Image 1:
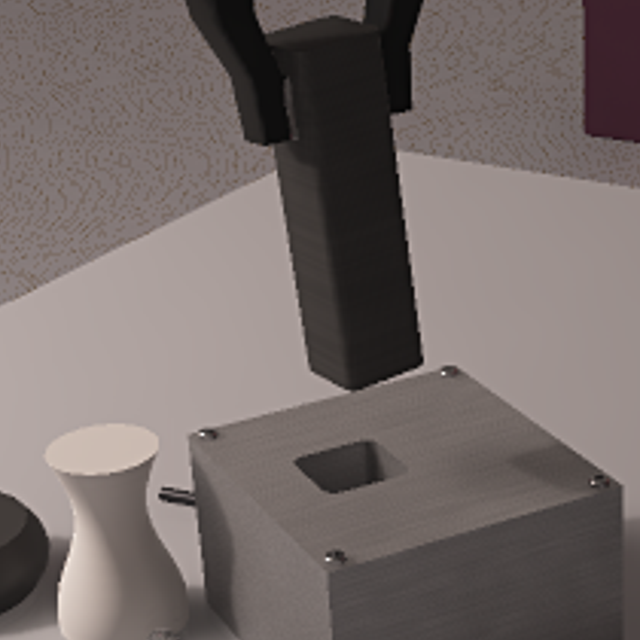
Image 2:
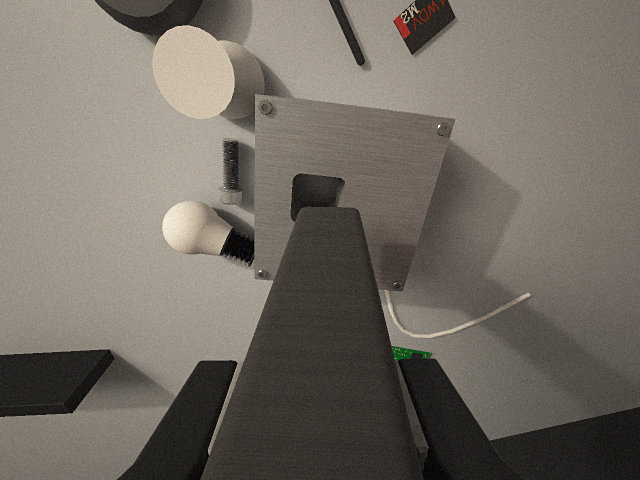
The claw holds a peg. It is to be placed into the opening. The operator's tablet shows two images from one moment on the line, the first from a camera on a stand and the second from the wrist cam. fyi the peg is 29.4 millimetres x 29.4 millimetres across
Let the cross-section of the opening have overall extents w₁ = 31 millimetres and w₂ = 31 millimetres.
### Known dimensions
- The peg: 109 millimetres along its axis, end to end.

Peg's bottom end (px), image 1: [366, 365]
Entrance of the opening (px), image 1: [350, 466]
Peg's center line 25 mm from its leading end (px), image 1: [355, 293]
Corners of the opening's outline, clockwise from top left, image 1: [289, 459], [372, 437], [413, 472], [328, 496]
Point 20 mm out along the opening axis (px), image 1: [346, 411]
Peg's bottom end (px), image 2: [328, 235]
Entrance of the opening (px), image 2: [317, 201]
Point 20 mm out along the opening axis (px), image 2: [317, 213]
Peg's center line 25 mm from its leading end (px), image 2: [327, 260]
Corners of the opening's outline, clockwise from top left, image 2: [293, 172], [346, 178], [339, 227], [289, 222]
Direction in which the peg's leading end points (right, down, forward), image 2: [0.05, -0.42, 0.91]
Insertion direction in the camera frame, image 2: [-0.01, -0.46, 0.89]
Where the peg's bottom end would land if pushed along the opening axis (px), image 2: [326, 209]
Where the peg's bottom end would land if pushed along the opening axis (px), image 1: [373, 466]
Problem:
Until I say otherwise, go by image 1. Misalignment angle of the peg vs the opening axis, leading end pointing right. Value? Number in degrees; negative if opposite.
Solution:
+4.2
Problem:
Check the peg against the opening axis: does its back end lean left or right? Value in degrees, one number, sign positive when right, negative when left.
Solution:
-4.2
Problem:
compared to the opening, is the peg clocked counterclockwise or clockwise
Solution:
counterclockwise
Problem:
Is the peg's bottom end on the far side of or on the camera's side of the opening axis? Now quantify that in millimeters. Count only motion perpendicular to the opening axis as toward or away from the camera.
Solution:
2 mm to the camera's side
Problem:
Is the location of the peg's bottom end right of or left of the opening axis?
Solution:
Right
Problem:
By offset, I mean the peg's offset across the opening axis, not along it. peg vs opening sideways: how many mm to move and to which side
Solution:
7 mm, left
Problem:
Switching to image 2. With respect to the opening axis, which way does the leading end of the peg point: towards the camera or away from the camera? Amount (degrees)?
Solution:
2.4° away
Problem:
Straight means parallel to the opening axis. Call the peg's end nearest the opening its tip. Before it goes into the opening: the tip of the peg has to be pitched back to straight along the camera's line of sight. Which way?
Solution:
Toward the lens
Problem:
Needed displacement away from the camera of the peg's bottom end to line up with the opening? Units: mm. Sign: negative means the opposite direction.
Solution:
-5
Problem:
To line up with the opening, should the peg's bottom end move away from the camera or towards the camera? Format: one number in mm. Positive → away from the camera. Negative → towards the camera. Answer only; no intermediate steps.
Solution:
-5
